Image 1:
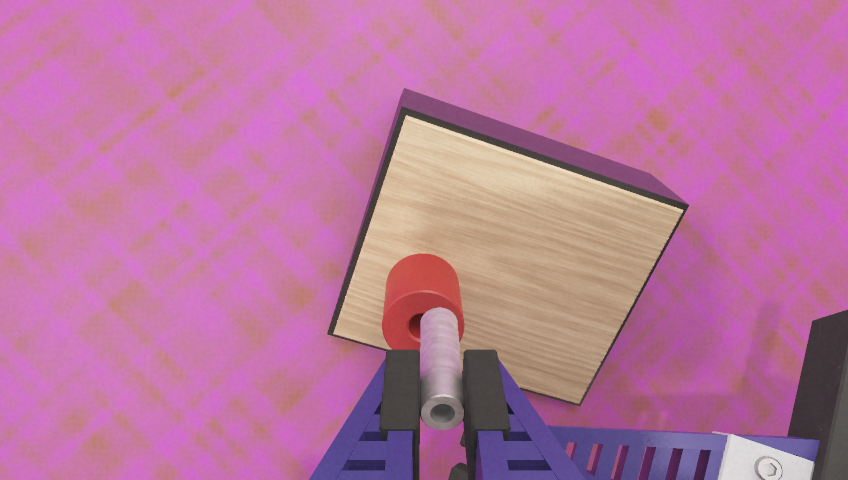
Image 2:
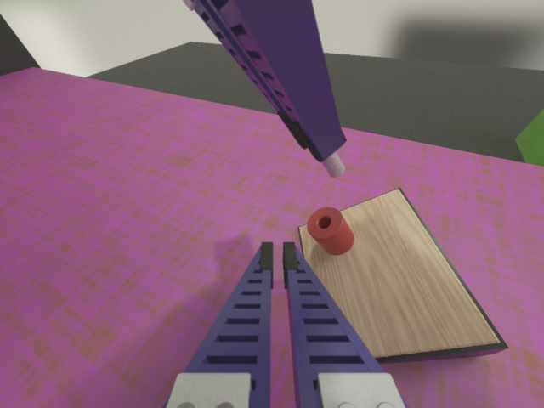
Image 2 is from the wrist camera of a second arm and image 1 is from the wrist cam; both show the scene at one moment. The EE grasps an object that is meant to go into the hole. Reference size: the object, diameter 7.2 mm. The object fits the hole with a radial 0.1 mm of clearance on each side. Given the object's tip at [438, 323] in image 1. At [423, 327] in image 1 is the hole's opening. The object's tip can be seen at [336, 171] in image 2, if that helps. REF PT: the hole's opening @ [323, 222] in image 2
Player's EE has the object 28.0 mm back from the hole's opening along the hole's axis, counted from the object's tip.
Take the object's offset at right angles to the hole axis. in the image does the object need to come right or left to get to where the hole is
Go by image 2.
left
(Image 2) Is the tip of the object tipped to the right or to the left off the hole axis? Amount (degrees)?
3 deg right
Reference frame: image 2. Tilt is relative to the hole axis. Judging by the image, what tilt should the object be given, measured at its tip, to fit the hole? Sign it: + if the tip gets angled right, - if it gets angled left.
-3°
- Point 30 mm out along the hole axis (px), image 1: [424, 405]
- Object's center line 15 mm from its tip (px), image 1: [440, 372]
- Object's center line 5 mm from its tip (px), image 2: [332, 163]
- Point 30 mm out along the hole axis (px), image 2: [299, 190]
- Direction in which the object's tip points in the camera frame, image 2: [0.57, 0.52, 0.64]
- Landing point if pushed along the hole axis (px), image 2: [354, 205]
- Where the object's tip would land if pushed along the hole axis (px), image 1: [435, 262]
